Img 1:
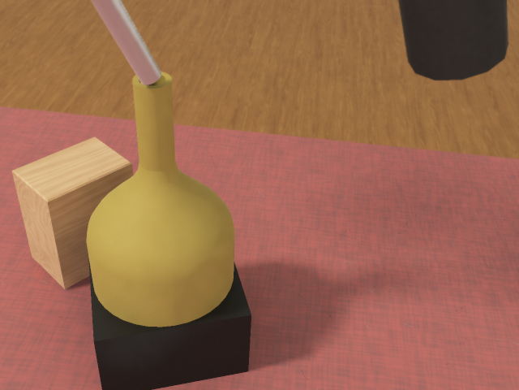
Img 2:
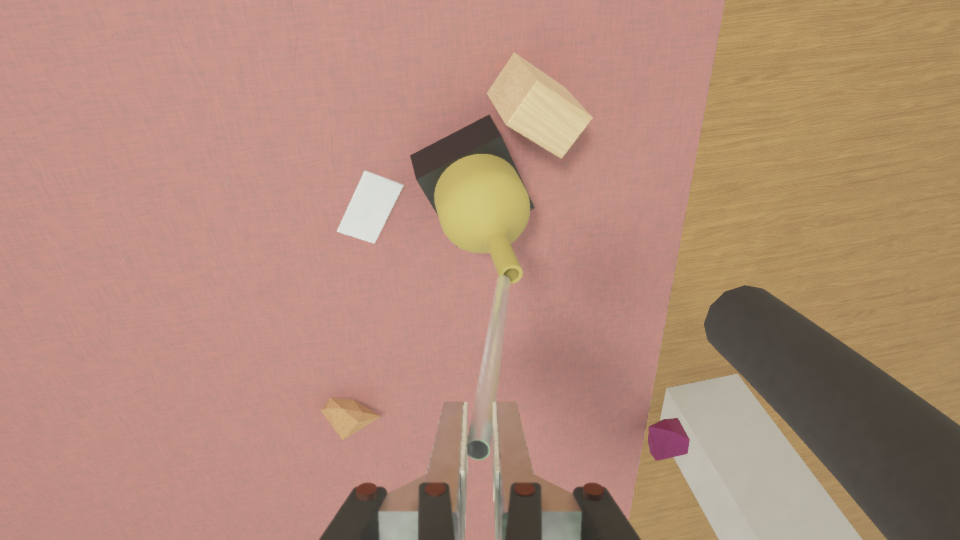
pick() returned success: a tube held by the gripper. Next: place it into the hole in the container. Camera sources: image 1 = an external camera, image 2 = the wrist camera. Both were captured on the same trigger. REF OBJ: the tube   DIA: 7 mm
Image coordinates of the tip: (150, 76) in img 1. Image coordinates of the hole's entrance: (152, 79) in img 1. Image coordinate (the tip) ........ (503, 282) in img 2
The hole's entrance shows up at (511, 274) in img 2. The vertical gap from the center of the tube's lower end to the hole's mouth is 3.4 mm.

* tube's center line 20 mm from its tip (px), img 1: (119, 24)
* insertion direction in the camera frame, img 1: [-0.05, 0.80, 0.60]
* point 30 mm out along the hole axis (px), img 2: (526, 312)
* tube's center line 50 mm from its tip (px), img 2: (497, 321)
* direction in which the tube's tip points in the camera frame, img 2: [0.09, -0.32, 0.94]
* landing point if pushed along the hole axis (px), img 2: (501, 278)
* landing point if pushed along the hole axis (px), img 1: (151, 86)

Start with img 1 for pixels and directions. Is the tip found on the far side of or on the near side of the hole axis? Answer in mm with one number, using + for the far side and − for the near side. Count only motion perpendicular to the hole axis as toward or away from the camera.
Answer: -5.0

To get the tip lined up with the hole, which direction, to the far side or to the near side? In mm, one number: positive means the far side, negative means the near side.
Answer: 5.0

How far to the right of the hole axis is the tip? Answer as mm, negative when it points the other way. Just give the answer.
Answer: -0.3

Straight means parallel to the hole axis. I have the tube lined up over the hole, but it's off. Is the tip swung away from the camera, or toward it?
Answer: Away from the camera.
